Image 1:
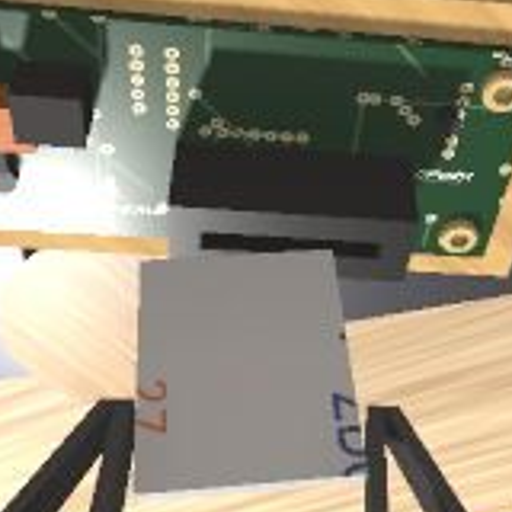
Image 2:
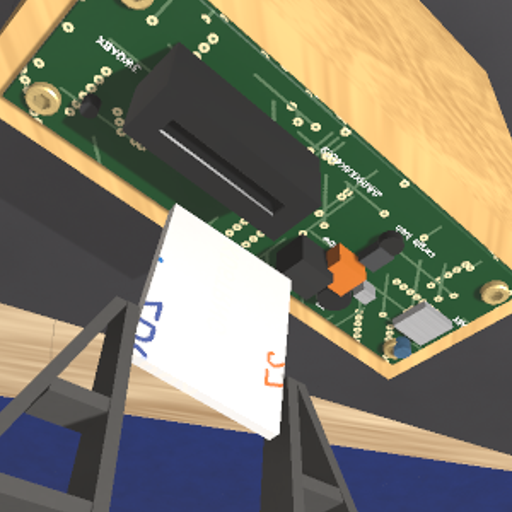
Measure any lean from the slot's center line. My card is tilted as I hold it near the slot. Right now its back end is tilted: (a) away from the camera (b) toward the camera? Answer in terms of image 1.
a
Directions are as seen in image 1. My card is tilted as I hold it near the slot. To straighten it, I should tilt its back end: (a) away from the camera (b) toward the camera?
b
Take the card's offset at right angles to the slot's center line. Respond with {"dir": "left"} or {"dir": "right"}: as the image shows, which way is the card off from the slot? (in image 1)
{"dir": "left"}
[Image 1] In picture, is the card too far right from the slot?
No
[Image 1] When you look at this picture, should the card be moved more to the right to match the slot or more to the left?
right
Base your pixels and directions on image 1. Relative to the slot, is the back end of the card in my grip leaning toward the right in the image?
Yes
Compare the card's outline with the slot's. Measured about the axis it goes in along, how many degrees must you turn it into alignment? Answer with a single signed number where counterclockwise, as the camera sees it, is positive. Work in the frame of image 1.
-5 degrees
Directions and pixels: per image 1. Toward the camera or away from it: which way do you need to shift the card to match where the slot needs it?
Away
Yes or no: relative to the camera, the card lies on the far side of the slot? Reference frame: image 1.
No
